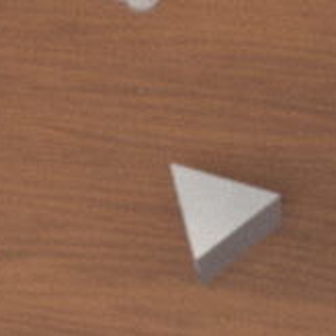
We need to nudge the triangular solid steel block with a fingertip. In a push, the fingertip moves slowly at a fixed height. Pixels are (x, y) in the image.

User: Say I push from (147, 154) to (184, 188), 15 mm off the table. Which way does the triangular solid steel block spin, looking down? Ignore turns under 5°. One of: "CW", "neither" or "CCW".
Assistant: neither
